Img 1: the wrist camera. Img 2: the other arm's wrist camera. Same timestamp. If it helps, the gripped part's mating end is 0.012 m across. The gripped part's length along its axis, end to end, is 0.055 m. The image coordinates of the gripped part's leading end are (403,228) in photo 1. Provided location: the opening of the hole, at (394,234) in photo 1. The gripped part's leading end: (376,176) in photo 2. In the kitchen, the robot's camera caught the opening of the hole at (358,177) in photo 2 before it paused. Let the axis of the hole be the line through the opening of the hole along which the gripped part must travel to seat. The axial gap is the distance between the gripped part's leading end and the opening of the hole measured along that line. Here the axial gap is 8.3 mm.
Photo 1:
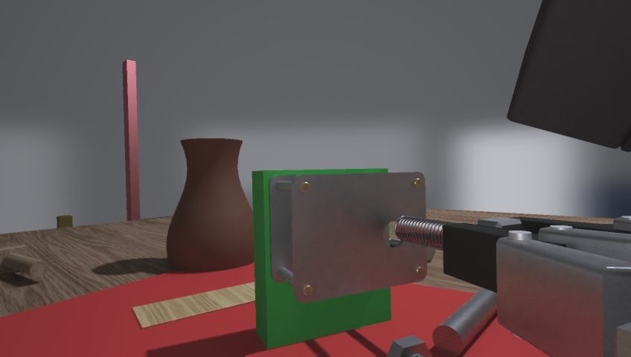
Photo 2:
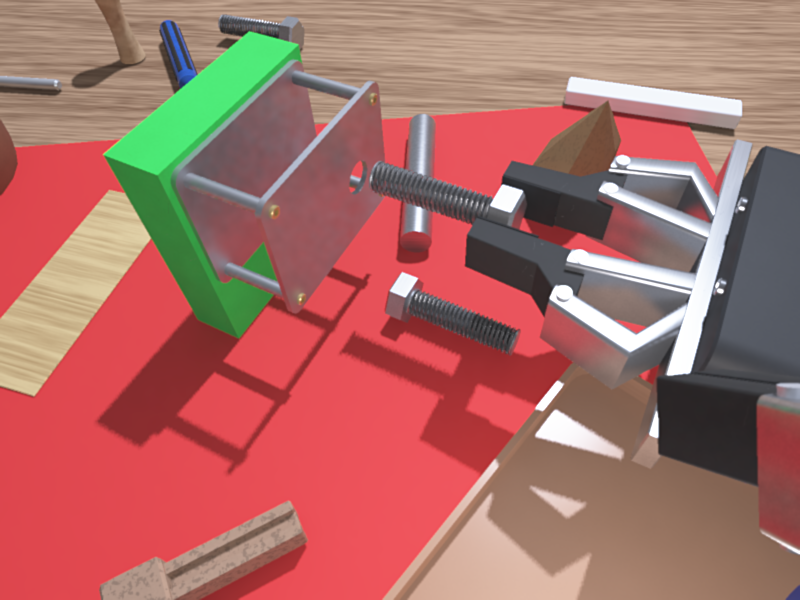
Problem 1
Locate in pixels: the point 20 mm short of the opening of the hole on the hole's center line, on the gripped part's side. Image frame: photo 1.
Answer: (422,241)
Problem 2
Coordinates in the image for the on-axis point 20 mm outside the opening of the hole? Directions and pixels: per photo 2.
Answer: (405,193)
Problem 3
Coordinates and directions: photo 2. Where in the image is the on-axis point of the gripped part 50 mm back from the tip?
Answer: (503,217)
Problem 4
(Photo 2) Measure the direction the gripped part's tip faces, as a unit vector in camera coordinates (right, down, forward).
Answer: [-0.89, -0.35, 0.30]
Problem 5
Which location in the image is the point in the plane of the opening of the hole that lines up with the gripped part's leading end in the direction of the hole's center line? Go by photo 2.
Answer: (356,169)
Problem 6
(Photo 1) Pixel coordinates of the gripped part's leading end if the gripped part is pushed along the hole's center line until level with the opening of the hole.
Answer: (392,225)
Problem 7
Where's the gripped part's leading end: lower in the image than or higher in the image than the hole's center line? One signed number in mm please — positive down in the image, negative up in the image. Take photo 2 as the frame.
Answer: -2.5
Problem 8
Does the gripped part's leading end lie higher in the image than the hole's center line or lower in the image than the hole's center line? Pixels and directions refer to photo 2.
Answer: Higher
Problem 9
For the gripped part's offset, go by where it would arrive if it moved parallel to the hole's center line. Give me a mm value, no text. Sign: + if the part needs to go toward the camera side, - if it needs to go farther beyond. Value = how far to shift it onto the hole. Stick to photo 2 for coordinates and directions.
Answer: -3.6
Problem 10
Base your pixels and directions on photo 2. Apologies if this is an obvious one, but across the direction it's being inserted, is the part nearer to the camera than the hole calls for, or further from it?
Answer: nearer
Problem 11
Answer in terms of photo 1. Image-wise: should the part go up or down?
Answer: Down
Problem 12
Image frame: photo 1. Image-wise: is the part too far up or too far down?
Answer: Too far up
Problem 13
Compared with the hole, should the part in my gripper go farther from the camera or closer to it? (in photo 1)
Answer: It should go farther from the camera.
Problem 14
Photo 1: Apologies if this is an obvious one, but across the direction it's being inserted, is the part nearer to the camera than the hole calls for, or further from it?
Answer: nearer
